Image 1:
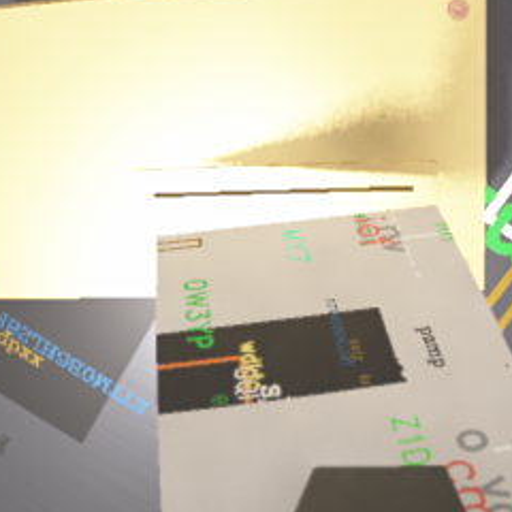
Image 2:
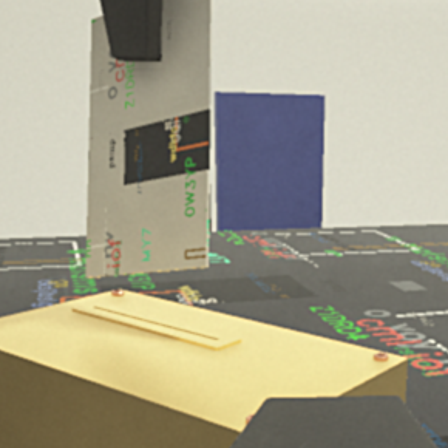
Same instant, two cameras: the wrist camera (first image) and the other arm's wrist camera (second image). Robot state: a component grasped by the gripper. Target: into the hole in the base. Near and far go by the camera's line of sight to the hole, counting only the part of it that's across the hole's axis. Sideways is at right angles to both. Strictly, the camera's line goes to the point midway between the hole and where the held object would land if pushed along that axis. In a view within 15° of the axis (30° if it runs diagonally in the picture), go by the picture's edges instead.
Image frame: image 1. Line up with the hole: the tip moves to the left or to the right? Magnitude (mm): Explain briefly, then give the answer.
Tip at (298, 220), hole at (280, 191)
Gap along the axis ≈ 14.5 mm
Pushed straight in, it lands at (304, 198)
Its miss has a component of 24.9 px to the right
Scale that way ≈ 4.87 px/mm
Offset = 24.9 / 4.87 = 5.1 mm
Final answer: Left, 5.1 mm

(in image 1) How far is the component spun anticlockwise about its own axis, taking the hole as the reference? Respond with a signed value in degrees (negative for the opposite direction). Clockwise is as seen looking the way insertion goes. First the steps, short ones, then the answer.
Across its tip, its midline runs from (163, 235) to (429, 206)
Matched to the hole, that would run from (163, 236) to (429, 205)
So it's rolled about 0°
Final answer: 0

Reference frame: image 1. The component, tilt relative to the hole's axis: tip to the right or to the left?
Left

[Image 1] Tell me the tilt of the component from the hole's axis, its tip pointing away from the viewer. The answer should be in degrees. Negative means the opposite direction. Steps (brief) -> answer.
Tip at (298, 220)
50 mm back along its center line: (348, 413)
If it were straight, that would be at (265, 337)
The difference has a component of 58.0 px away from the viewer
At about 6.39 px/mm, that's 58.0 / 6.39 = 9.1 mm
Its tail end leans asin(9.1 / 50) = 10° that way, so its tip points toward the viewer
Final answer: -10

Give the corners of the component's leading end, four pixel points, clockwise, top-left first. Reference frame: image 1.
(162, 233), (429, 204), (429, 208), (163, 237)

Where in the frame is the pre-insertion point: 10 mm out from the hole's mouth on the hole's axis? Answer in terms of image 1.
(275, 205)

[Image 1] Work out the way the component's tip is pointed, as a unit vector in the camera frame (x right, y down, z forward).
[-0.22, -0.56, 0.80]

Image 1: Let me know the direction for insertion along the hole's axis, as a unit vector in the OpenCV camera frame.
[-0.01, -0.32, 0.95]

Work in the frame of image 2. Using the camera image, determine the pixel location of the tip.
(143, 272)

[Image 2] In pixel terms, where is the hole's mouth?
(152, 322)

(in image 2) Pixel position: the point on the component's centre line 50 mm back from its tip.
(146, 112)

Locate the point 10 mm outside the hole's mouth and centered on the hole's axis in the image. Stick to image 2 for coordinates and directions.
(150, 290)

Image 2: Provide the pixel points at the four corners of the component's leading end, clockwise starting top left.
(88, 277), (202, 267), (204, 267), (90, 277)

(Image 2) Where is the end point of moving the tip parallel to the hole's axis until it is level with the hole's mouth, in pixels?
(145, 318)

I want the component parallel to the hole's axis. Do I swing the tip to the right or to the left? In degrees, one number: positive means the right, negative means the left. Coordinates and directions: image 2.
+4

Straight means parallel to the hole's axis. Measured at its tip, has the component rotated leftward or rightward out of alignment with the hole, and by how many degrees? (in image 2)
Leftward, 4°
